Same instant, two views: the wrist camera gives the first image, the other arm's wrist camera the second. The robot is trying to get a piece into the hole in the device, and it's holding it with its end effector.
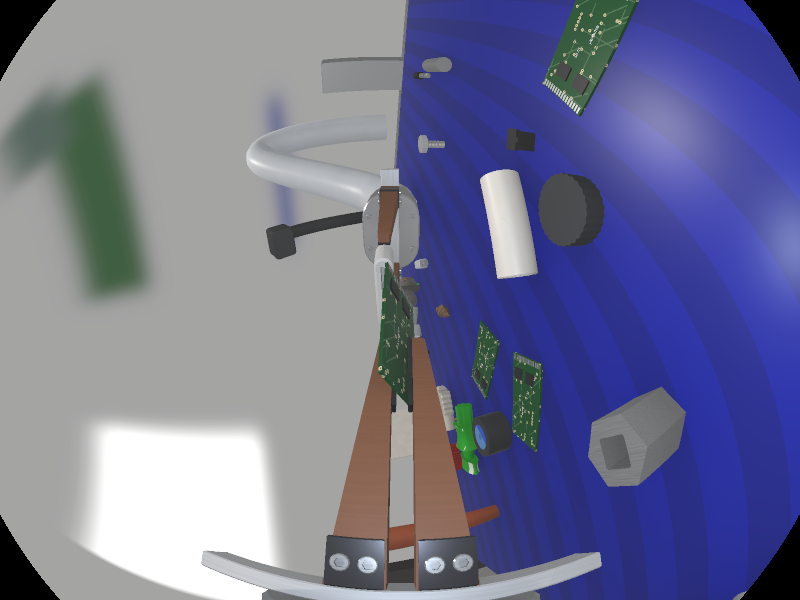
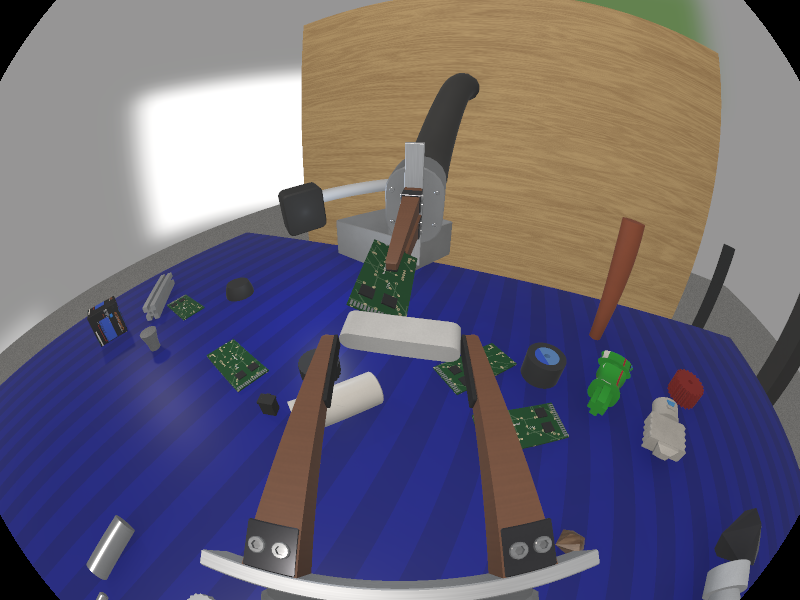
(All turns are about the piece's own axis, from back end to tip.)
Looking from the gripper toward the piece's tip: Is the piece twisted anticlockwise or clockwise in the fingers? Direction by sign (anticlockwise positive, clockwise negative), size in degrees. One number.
24

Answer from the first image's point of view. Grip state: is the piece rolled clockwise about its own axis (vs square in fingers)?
no

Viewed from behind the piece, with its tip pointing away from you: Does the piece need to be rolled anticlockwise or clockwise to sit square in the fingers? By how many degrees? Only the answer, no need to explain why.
24° clockwise

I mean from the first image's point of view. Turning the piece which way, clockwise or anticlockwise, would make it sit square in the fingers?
clockwise

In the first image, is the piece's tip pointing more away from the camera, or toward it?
away
